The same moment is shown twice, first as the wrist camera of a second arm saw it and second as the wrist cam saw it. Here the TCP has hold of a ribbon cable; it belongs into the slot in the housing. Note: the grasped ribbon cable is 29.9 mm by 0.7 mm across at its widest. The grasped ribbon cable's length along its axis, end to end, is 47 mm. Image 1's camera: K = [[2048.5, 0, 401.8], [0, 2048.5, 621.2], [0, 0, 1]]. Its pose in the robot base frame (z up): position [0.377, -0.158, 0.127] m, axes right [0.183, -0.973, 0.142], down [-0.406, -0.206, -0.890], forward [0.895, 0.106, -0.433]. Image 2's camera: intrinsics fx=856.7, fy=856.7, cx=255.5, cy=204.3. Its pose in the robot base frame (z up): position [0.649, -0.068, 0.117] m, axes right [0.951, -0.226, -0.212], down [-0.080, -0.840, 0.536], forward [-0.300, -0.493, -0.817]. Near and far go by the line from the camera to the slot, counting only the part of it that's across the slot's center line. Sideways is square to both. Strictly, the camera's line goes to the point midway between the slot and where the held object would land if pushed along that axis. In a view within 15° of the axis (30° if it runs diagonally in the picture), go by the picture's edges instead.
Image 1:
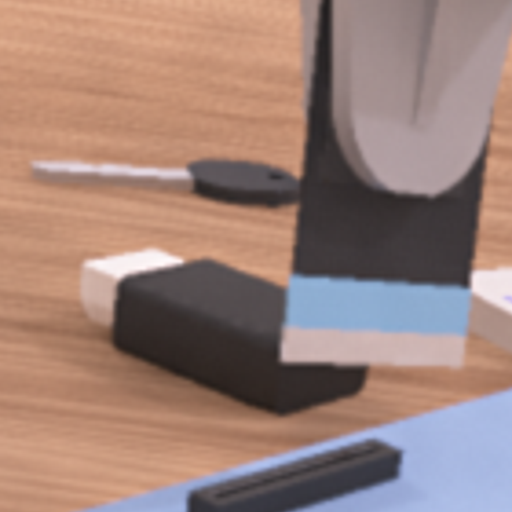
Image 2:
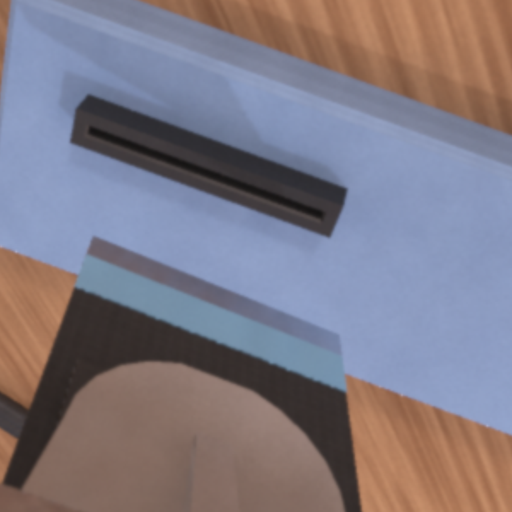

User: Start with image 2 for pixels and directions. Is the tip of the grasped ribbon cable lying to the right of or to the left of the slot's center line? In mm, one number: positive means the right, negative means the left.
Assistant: 7
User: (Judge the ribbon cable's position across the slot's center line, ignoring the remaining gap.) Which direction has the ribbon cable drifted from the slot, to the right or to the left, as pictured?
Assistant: It has drifted to the right.
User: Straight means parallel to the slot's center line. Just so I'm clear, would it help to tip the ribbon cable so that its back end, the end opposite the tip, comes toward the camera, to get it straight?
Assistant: No
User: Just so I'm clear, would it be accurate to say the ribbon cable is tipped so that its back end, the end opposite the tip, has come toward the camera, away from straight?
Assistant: Yes
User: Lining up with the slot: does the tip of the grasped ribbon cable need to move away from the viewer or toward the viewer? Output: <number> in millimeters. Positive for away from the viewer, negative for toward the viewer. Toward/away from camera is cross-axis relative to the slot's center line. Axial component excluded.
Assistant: -3
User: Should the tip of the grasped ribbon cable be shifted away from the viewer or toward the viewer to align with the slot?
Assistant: Toward
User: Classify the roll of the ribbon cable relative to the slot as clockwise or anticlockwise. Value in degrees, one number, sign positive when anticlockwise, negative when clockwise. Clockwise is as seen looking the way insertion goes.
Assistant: -9
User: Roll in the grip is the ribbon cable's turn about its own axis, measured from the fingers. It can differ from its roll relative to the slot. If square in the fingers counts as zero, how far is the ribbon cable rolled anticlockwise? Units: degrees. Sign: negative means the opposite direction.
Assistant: 0
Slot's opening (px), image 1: [300, 469]
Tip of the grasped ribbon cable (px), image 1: [374, 363]
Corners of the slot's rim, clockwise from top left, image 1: [211, 493], [375, 445], [382, 448], [218, 496]
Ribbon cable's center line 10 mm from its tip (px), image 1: [384, 282]
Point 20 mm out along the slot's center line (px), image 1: [320, 317]
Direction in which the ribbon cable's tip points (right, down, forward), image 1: [-0.12, 0.97, 0.21]
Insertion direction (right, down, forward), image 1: [-0.14, 0.89, 0.43]
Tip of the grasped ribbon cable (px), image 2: [218, 288]
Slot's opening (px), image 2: [204, 174]
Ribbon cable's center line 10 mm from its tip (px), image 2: [214, 342]
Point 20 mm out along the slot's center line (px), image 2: [153, 272]
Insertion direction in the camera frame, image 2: [0.21, -0.54, 0.82]
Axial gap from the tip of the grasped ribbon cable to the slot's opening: 14 mm
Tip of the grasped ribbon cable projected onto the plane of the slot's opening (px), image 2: [247, 218]
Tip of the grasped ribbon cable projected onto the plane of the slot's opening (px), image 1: [359, 470]
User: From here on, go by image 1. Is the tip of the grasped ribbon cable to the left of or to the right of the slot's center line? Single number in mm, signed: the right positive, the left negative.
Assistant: 7
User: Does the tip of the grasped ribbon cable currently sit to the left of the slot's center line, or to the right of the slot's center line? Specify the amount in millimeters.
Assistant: 7 mm right
